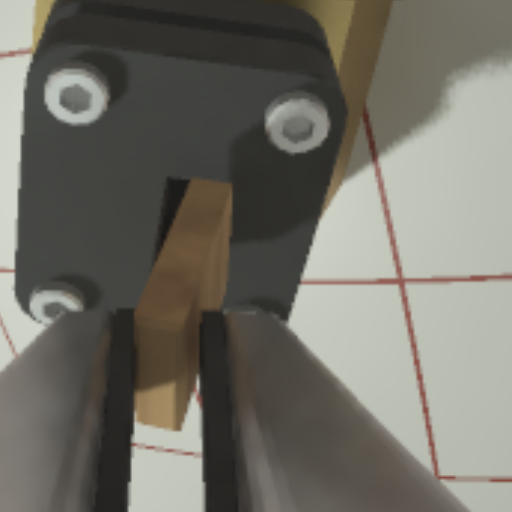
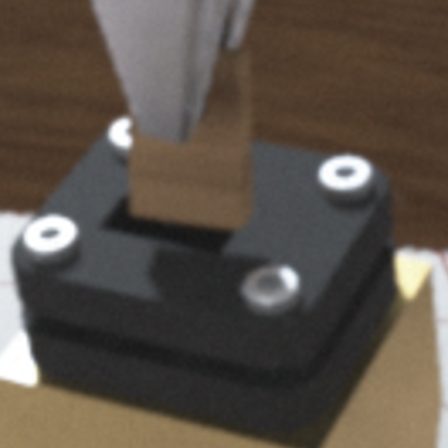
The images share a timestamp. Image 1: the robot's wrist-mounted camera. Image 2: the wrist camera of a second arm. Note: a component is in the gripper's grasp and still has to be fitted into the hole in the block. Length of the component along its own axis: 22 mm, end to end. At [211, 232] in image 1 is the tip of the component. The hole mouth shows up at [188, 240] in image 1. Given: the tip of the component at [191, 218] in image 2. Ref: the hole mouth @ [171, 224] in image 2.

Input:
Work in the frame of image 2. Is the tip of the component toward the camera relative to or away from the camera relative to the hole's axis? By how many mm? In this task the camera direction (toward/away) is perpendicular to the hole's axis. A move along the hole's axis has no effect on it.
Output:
3.8 mm toward
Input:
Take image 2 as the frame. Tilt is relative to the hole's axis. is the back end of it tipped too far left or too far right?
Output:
right
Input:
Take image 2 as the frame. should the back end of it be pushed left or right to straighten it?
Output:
left
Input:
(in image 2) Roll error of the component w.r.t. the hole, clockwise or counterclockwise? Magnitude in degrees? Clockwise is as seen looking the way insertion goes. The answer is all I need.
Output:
7° counterclockwise
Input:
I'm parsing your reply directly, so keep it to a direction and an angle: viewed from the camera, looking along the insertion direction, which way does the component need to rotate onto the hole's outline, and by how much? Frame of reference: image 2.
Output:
clockwise 7°
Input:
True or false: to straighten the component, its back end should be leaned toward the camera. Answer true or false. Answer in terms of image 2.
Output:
true
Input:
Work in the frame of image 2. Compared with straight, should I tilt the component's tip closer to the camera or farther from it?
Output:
Farther from the camera.
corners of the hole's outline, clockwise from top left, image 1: [170, 180], [227, 187], [203, 294], [152, 288]
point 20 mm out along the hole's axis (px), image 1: [185, 375]
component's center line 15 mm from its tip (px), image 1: [176, 328]
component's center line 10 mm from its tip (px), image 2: [190, 141]
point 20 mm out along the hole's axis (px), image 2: [151, 88]
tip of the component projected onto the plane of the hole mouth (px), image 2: [194, 239]
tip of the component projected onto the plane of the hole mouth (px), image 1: [210, 213]
